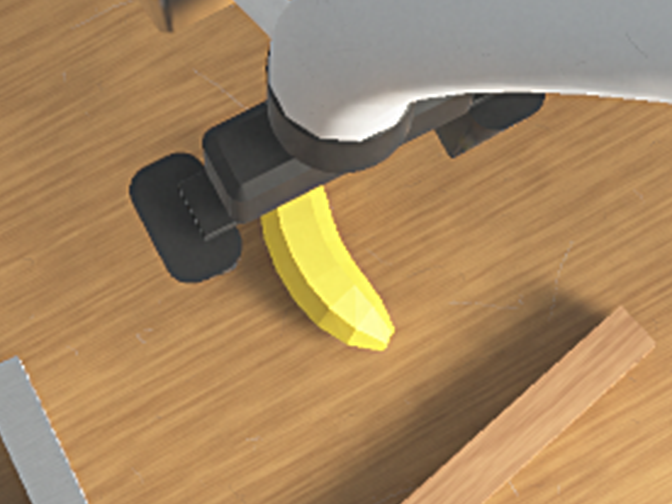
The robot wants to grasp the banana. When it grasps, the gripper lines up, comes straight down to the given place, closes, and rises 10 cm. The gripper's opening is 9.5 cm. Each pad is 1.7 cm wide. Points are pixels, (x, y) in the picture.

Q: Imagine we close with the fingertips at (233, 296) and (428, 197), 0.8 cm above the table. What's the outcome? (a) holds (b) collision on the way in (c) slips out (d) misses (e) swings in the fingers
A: a
